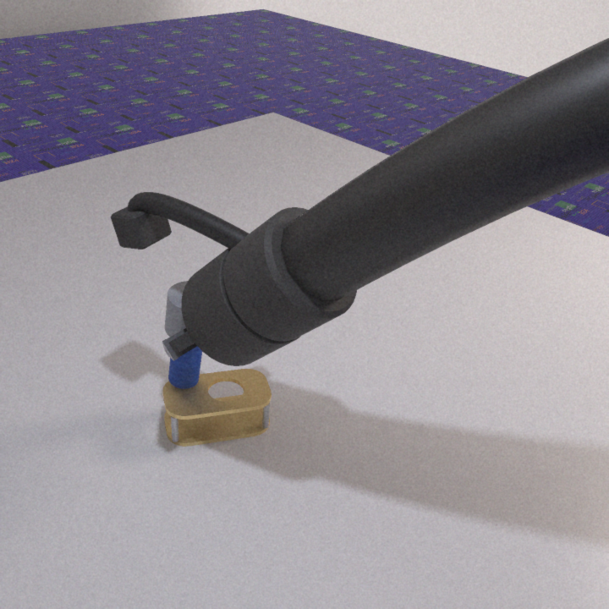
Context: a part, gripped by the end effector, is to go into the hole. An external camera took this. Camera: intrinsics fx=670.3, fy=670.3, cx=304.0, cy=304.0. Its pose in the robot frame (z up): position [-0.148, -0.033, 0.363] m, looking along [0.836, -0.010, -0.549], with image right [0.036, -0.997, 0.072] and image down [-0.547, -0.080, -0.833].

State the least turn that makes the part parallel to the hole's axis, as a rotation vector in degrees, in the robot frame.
[-7, 2, 0]

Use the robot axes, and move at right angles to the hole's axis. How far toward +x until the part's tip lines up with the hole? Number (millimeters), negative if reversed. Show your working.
Move to the right ≈ 31.5 mm, along [0.17, -0.99, 0.00]
Move further from the camera ≈ -12.1 mm, along [0.99, 0.17, 0.00]
x: 31.5 × 0.17 + -12.1 × 0.99 = -6.6 mm
Answer: -6.6

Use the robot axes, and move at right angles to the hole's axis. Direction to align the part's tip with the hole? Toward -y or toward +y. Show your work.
Move to the right ≈ 31.5 mm, along [0.17, -0.99, 0.00]
Move further from the camera ≈ -12.1 mm, along [0.99, 0.17, 0.00]
y: 31.5 × -0.99 + -12.1 × 0.17 = -33.2 mm
Answer: -y

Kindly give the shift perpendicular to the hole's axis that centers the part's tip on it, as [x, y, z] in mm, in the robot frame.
[-6.7, -33.0, 0.0]

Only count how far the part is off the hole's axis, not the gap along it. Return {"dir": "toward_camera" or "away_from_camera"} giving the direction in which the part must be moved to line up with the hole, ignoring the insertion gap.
{"dir": "toward_camera"}

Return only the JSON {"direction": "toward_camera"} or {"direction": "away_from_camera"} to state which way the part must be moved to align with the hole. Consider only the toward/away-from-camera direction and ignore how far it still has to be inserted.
{"direction": "toward_camera"}

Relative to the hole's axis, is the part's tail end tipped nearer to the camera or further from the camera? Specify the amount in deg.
nearer, 3°

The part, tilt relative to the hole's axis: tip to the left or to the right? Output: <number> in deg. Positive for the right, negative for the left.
-6

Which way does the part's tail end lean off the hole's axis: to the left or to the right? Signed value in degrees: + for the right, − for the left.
6

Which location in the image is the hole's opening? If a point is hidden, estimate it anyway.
[226, 389]

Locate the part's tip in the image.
[183, 378]

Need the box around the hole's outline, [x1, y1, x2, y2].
[207, 377, 243, 401]

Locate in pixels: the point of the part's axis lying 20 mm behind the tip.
[185, 358]

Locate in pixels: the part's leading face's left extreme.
[168, 377]

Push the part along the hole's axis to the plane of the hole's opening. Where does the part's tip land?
[183, 380]

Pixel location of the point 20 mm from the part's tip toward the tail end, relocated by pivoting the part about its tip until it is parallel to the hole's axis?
[182, 357]
